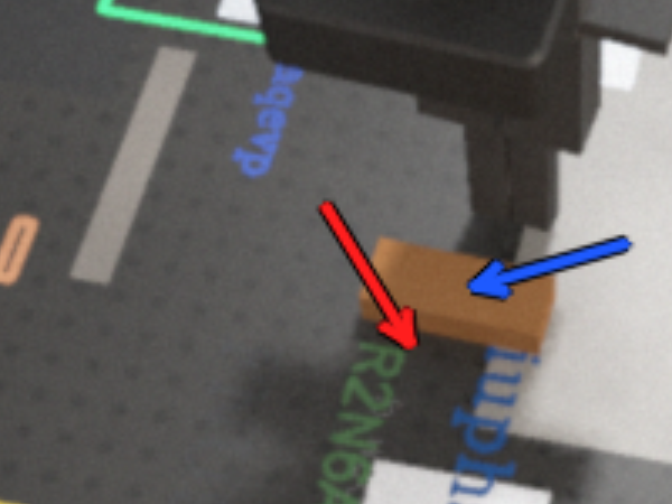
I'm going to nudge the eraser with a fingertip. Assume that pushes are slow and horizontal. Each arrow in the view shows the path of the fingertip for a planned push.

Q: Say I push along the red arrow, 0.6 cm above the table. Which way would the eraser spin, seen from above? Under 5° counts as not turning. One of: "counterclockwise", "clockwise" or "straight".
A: counterclockwise
